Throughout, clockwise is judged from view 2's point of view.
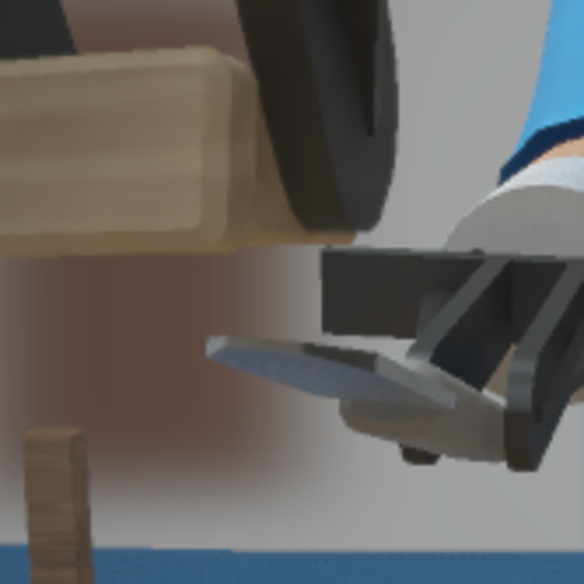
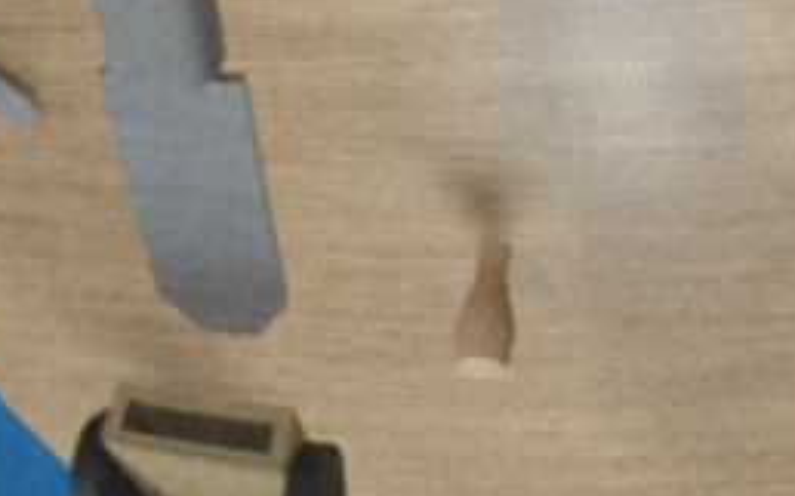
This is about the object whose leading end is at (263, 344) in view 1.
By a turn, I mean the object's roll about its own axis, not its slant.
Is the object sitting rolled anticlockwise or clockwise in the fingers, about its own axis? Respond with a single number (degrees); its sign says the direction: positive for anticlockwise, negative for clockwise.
1
